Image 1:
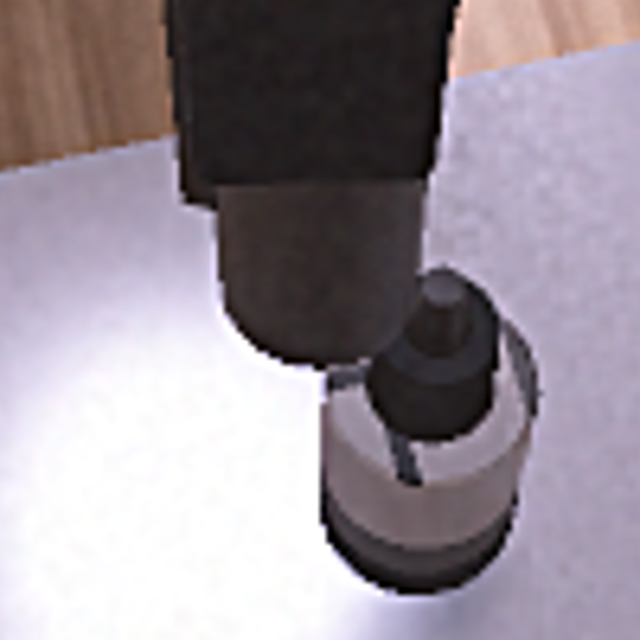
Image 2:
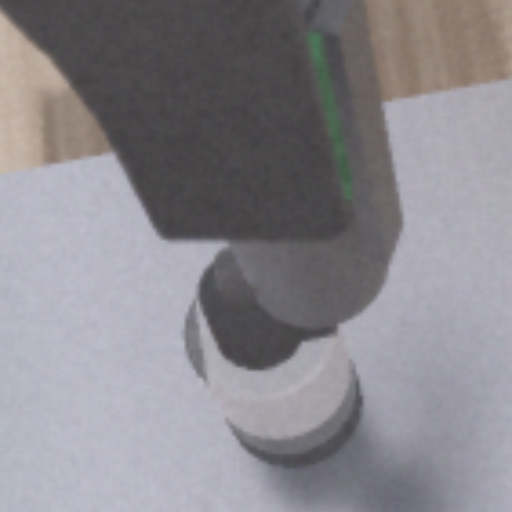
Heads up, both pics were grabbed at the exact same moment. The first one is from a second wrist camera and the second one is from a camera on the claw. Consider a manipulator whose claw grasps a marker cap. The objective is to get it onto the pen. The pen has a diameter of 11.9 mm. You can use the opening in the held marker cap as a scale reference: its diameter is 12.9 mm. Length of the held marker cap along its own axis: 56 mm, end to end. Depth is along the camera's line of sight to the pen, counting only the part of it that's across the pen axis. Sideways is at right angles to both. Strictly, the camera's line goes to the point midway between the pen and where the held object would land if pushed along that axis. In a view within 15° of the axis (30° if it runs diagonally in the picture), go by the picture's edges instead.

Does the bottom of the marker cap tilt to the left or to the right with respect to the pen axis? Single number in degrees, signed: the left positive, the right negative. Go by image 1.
0

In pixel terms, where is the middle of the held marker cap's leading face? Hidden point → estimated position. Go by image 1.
[319, 282]

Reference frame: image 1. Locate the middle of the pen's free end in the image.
[443, 285]

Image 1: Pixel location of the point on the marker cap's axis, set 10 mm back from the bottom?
[319, 219]

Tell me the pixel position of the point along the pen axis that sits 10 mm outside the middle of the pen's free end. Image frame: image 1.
[450, 228]

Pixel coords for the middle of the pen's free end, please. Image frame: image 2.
[229, 261]

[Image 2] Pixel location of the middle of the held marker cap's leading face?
[317, 261]

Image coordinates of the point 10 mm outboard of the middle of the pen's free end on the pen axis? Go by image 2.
[210, 220]

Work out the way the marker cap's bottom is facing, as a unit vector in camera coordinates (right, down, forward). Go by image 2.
[0.00, 0.28, 0.96]

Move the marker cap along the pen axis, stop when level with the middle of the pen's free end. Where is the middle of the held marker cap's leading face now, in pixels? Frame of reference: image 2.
[318, 263]

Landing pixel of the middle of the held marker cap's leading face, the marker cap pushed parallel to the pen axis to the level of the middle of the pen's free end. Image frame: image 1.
[319, 285]

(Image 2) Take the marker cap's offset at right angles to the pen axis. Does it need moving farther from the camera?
Yes.

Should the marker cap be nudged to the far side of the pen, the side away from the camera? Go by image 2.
Yes
